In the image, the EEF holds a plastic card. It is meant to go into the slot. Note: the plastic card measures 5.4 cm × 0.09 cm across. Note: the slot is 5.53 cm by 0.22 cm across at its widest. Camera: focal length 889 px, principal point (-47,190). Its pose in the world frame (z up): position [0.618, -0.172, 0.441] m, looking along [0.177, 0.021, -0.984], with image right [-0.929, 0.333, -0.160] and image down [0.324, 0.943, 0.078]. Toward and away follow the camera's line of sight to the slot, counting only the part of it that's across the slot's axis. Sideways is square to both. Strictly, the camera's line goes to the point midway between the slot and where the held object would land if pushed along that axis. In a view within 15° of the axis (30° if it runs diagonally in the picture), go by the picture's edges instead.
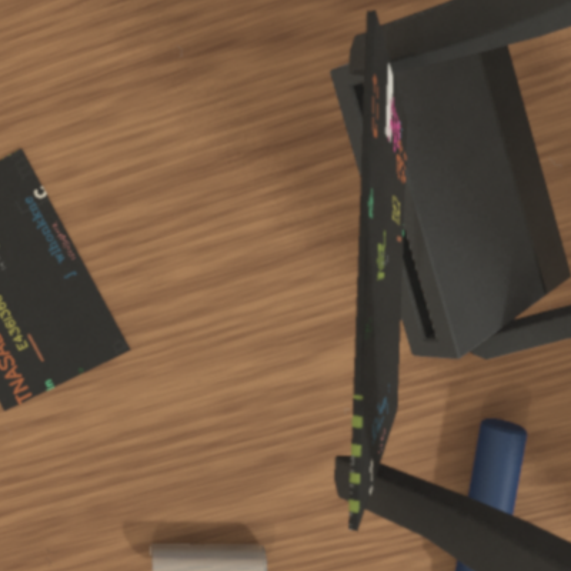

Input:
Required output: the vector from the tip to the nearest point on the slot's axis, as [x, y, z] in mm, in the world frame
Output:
[6.0, -6.1, -7.2]
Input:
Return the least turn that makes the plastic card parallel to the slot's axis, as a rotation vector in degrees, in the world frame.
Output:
[-10, 33, 12]
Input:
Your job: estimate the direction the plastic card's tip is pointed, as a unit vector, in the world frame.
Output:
[-0.27, 0.24, -0.93]
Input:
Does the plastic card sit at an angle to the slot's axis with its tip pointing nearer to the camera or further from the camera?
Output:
Further
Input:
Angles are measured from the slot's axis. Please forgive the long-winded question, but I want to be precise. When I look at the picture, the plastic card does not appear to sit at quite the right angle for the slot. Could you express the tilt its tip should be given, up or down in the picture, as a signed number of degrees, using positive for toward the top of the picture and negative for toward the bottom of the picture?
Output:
+2.4°
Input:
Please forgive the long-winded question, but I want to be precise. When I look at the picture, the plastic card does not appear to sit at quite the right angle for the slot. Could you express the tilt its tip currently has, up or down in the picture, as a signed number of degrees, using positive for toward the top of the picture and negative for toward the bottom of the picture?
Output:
-2.4°
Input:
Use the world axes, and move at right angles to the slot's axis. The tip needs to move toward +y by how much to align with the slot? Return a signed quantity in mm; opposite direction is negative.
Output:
-6
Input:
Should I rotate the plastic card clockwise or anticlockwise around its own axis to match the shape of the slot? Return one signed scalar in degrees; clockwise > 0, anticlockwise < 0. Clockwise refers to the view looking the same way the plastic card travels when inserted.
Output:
-10.9
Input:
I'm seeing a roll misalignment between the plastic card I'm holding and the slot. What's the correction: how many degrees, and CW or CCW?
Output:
10.9° CCW
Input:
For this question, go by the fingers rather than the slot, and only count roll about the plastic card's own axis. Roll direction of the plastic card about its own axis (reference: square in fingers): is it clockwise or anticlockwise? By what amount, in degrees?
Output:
0.0 deg
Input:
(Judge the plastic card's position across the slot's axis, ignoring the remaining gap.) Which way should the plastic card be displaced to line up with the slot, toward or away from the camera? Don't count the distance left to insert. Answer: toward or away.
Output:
away
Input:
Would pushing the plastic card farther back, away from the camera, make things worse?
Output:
No
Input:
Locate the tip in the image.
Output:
(399,264)
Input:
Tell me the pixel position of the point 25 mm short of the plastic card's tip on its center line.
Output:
(393,264)
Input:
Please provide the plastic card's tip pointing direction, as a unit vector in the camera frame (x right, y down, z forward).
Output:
[0.48, 0.07, 0.87]
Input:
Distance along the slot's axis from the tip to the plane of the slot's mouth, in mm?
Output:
16 mm
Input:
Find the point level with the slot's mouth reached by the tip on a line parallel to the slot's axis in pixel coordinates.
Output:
(446,236)
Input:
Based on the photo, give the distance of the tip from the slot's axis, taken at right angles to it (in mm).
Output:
11
